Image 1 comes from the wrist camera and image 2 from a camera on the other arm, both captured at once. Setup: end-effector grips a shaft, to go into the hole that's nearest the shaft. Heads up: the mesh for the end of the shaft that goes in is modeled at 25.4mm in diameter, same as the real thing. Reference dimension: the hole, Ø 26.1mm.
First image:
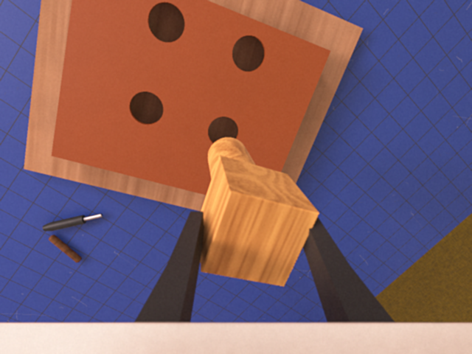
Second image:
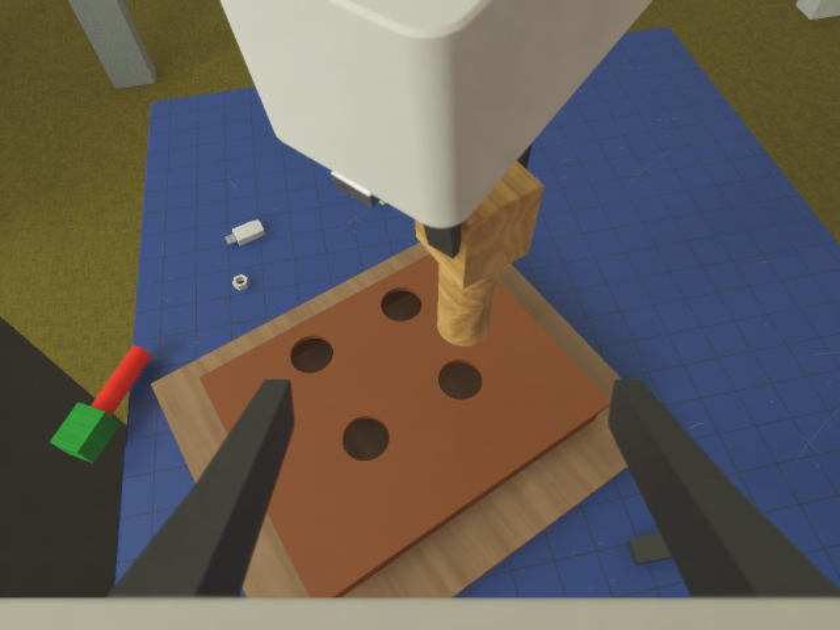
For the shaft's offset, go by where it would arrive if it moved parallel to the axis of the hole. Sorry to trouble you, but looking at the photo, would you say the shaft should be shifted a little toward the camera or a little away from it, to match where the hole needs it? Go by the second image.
away
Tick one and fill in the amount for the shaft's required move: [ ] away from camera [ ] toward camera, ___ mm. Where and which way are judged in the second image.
Away from camera, 2.8 mm
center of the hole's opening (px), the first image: [223, 132]
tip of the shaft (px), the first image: [227, 156]
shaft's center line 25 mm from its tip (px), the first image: [232, 170]
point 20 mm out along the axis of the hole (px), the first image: [225, 137]
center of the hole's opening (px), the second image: [460, 379]
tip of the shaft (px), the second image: [463, 323]
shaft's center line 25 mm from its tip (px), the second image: [466, 293]
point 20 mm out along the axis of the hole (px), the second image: [461, 362]
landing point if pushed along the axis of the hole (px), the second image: [459, 383]
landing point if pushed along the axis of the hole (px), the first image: [220, 133]
